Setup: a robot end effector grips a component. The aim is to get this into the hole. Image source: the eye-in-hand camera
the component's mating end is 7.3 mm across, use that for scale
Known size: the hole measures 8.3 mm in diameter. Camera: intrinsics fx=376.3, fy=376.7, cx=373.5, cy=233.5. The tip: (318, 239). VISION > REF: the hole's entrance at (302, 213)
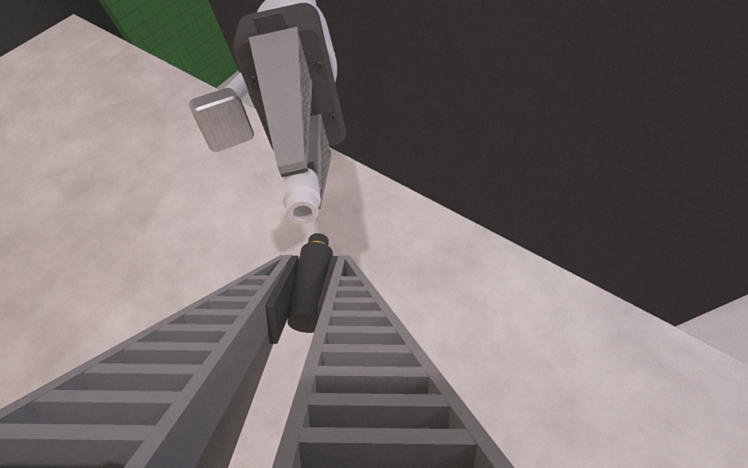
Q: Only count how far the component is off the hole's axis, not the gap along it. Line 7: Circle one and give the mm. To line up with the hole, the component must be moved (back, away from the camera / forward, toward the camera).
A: Back, away from the camera, 13 mm
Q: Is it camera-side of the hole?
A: Yes.
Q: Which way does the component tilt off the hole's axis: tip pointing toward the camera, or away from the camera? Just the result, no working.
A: Toward
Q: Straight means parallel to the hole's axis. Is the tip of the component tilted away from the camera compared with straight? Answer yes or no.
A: no
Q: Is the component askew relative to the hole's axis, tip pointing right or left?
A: Right
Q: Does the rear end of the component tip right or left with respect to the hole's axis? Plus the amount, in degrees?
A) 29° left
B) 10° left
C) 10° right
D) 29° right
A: B
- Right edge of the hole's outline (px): (312, 212)
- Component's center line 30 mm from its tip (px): (307, 313)
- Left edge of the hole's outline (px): (292, 213)
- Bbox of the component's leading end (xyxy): [308, 232, 329, 246]
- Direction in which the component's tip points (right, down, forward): [0.01, -0.73, 0.68]
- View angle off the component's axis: 49°
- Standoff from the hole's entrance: 0.029 m
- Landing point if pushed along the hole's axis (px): (313, 188)
